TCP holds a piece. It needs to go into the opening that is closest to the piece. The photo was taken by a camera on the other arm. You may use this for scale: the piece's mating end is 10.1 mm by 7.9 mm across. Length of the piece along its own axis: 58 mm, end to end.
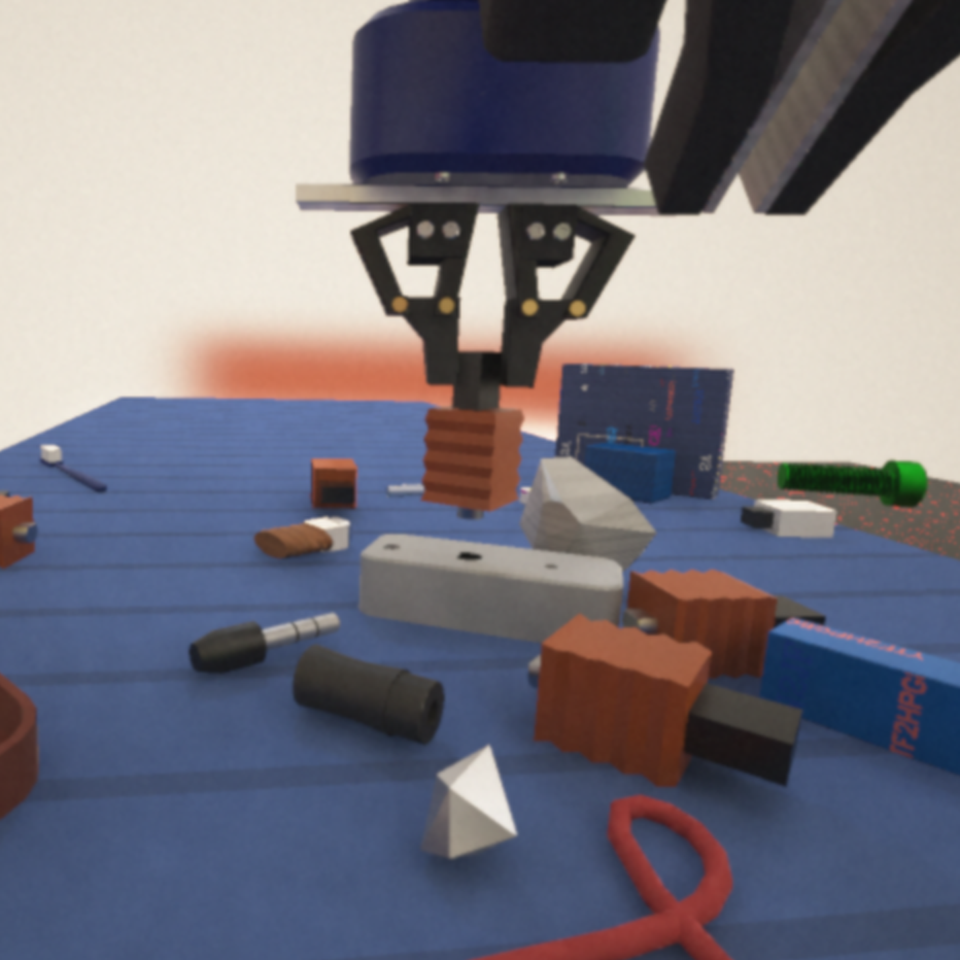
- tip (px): (469,516)
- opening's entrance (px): (467,556)
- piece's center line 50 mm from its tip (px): (478,374)
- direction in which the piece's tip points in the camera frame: [-0.03, 0.98, 0.18]
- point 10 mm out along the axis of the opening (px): (469,529)
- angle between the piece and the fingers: 0 degrees
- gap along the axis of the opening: 0.0150 m
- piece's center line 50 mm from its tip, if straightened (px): (478,374)
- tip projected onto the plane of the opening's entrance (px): (466,557)
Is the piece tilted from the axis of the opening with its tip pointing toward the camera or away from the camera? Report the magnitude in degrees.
0 degrees
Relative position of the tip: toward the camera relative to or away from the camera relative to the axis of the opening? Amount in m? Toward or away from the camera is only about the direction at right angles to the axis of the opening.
Hard to tell from this view: somewhere between 0.0060 m toward and 0.0050 m away. A closer look or another angle would help.
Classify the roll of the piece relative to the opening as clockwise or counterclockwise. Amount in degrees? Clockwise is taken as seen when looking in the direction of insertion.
Can't tell exactly from this view: probably between 32 degrees clockwise and 0 degrees. I'd look again from closer, or from another side.
